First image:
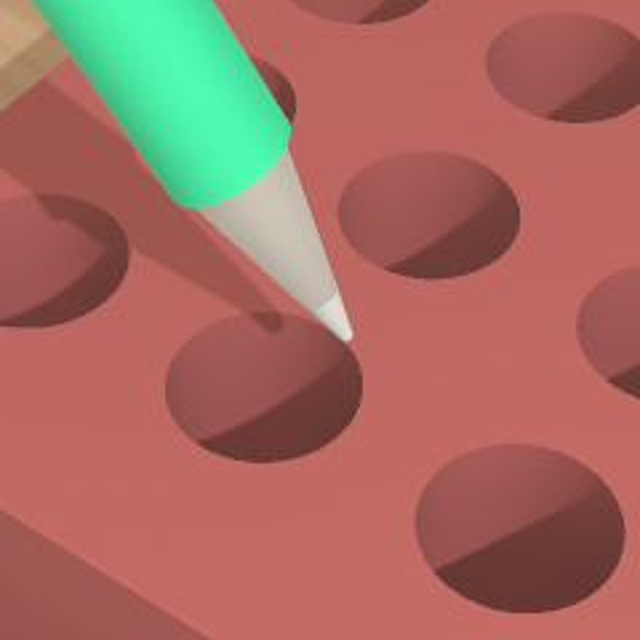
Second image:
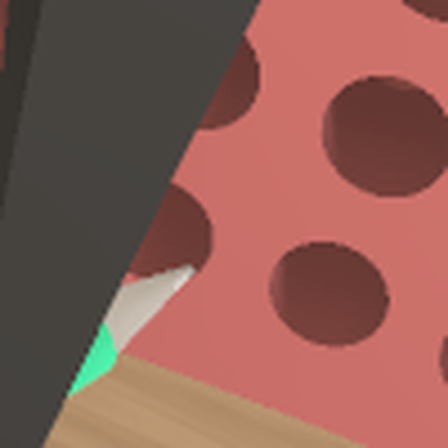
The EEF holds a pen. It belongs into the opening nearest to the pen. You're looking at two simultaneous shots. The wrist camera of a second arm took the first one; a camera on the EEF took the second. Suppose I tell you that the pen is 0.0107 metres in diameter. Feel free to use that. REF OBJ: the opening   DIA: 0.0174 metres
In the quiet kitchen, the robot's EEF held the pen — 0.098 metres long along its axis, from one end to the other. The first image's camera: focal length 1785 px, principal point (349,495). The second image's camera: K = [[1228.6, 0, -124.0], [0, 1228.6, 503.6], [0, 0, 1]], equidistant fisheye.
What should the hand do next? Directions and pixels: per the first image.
Swing the pen's back end 27.8 deg right and 8.8 deg toward the camera, pivoting on its leading end. Shift the pen 7.1 mm left and 2.6 mm away from the camera. Then slide it straight in.
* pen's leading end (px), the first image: (347,336)
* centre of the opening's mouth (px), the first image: (264,384)
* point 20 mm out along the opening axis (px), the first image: (257,218)
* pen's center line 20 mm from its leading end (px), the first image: (226,155)
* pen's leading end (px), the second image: (191,268)
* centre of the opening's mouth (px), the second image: (154,231)
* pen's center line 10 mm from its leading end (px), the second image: (139,301)
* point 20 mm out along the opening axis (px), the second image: (114,306)
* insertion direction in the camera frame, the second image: [0.43, -0.65, 0.62]
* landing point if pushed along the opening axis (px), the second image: (206,236)
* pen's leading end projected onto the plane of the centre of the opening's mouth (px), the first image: (346,406)
